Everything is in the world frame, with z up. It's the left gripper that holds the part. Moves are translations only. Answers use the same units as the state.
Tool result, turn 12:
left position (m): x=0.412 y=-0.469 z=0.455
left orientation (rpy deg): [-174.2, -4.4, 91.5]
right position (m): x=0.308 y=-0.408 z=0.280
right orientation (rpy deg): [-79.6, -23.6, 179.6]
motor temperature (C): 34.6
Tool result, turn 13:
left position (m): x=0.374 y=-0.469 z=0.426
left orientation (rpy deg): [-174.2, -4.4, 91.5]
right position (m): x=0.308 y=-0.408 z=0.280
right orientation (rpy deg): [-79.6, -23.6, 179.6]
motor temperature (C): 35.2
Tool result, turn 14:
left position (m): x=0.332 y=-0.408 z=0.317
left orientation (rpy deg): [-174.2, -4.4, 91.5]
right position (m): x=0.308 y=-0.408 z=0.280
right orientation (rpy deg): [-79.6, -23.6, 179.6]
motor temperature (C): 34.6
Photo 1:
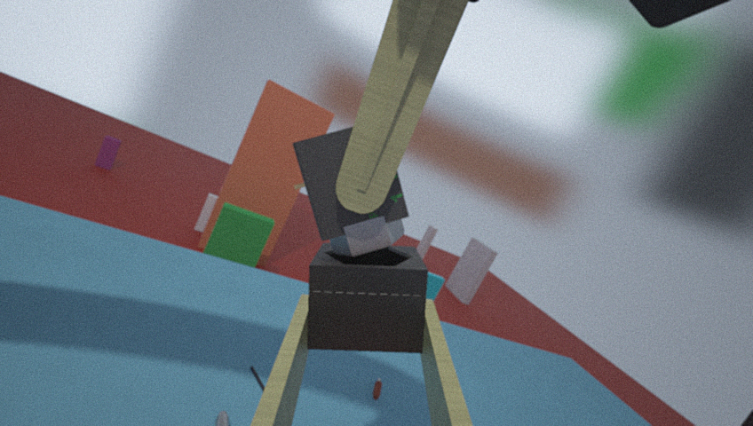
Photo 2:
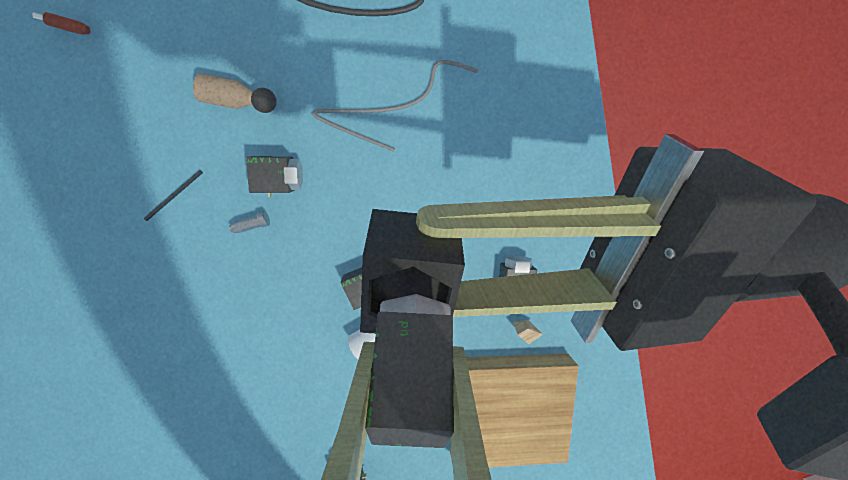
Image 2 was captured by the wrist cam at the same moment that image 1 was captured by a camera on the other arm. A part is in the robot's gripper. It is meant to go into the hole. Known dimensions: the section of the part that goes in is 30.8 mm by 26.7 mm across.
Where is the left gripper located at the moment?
x=0.332 y=-0.408 z=0.317
